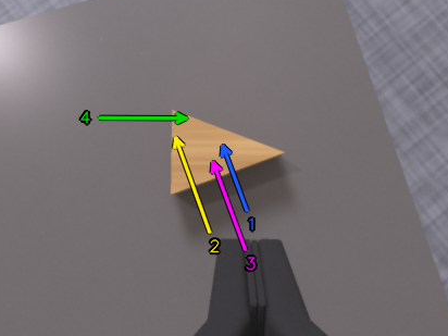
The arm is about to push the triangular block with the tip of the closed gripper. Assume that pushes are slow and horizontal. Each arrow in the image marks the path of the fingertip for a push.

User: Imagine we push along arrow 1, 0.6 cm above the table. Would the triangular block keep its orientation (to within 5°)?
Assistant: No.
